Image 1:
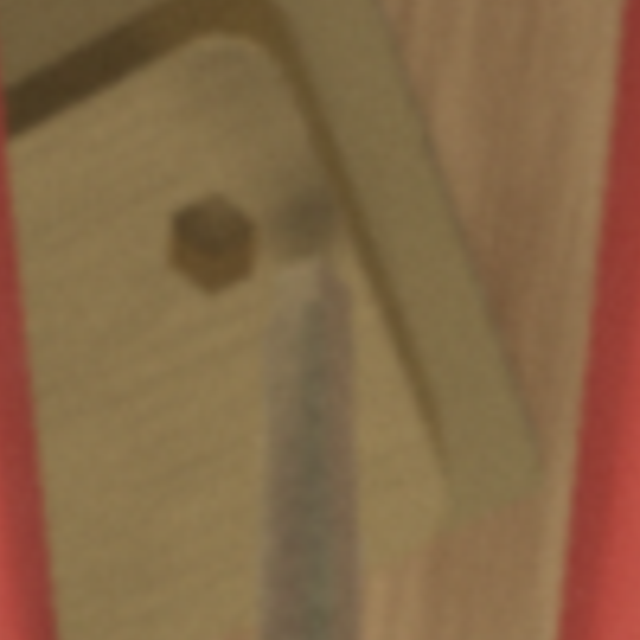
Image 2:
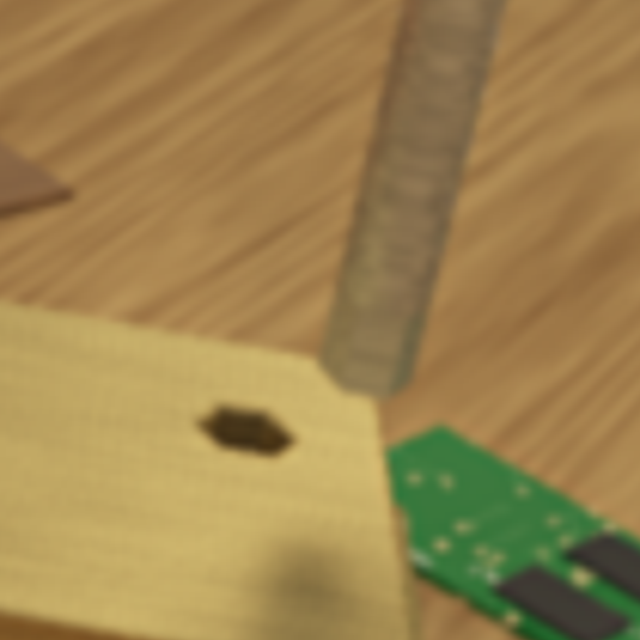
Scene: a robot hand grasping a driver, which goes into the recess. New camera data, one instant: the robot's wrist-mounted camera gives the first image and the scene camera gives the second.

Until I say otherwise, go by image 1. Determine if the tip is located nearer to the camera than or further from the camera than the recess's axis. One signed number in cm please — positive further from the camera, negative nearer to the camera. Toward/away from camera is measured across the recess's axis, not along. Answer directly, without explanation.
0.09

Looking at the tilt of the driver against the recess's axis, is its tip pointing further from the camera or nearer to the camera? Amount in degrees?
3.1 deg nearer

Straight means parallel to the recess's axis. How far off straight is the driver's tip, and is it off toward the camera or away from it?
3.1°, toward the camera

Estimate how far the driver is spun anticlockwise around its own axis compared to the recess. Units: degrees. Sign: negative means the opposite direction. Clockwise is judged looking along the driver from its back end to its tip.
-4.2

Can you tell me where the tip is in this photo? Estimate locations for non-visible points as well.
x=308, y=300

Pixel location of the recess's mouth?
x=212, y=248

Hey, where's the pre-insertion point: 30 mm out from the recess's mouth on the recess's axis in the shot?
x=206, y=370

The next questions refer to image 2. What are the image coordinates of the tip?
x=362, y=379

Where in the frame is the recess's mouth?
x=246, y=429

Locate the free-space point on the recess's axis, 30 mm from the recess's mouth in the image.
x=315, y=161

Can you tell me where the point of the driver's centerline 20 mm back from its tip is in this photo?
x=406, y=200

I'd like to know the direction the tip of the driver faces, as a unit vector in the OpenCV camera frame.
[-0.13, 0.87, 0.48]

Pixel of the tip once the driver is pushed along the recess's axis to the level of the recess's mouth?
x=337, y=472

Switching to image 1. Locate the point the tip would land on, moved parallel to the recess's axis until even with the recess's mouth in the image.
x=307, y=260

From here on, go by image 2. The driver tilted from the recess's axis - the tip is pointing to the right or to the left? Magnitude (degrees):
1.4 deg right
